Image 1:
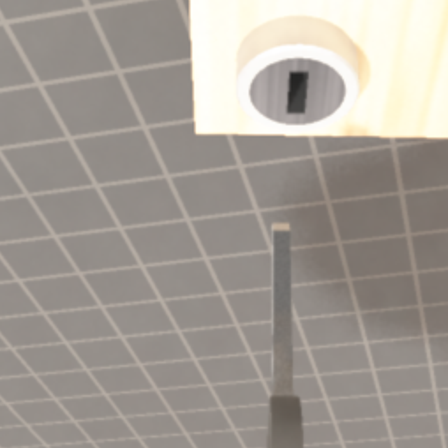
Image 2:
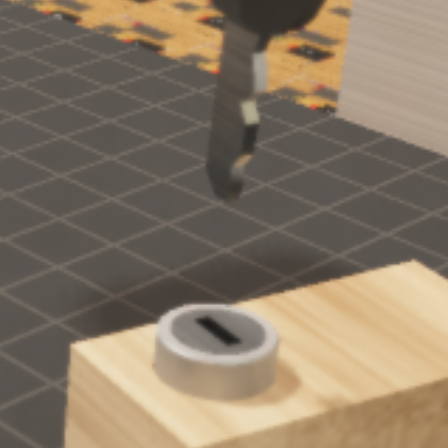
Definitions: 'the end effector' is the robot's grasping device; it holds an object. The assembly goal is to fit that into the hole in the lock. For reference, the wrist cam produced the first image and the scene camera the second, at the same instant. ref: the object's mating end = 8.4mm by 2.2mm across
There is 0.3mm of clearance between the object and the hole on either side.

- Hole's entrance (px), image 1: [297, 92]
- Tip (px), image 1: [280, 228]
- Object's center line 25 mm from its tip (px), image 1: [282, 406]
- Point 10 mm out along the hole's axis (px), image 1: [298, 144]
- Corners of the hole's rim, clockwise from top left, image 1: [289, 70], [308, 71], [305, 113], [286, 113]
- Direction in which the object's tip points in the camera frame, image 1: [0.01, -0.79, 0.61]
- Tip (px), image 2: [226, 197]
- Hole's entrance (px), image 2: [218, 331]
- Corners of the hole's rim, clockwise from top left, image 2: [193, 320], [208, 316], [243, 342], [227, 346]
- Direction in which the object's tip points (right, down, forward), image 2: [-0.01, 0.86, 0.52]
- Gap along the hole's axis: 0.0234 m
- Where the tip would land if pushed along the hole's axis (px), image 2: [210, 340]
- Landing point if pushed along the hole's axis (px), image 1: [278, 100]
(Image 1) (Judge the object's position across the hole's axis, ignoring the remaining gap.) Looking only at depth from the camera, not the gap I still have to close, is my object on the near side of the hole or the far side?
It's on the far side.
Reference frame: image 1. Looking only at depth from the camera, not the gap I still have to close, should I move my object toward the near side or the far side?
Toward the near side.
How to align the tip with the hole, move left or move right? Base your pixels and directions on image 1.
Right
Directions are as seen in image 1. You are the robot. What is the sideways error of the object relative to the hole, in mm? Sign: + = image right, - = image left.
-2.8 mm
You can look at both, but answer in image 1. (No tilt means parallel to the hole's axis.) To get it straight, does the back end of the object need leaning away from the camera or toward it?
Toward the camera
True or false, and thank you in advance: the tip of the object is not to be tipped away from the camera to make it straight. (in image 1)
False
